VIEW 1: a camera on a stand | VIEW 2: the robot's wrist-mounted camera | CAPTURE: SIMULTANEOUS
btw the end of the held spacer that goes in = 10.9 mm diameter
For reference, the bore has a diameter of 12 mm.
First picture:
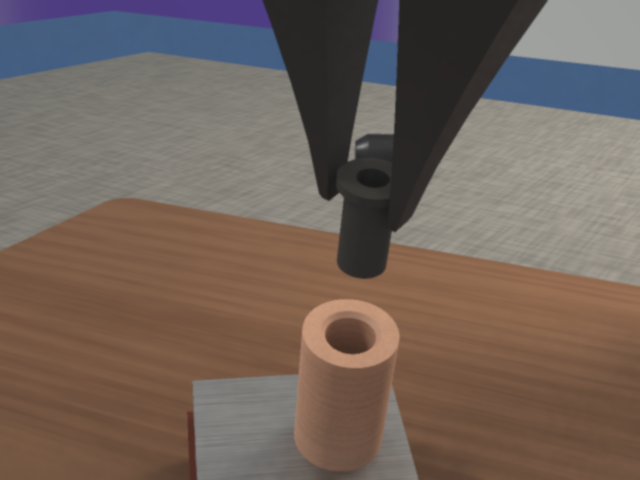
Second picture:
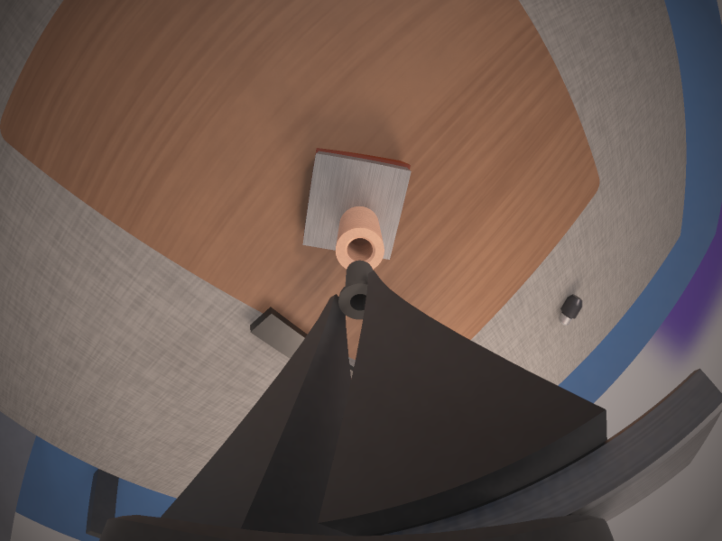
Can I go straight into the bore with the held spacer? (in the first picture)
Yes. It's lined up and straight, so push it straight in.
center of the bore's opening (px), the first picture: [350, 332]
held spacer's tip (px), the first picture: [361, 262]
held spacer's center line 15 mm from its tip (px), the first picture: [369, 206]
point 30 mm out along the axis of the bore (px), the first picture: [363, 230]
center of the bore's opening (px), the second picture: [359, 251]
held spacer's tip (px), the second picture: [359, 272]
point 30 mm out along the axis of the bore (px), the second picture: [360, 282]
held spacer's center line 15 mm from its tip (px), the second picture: [359, 291]
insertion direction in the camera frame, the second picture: [0.00, -0.44, 0.90]
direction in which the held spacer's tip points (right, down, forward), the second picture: [0.00, -0.45, 0.89]
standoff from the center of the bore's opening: 21 mm
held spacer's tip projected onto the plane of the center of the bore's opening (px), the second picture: [359, 251]
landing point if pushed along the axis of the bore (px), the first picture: [352, 332]
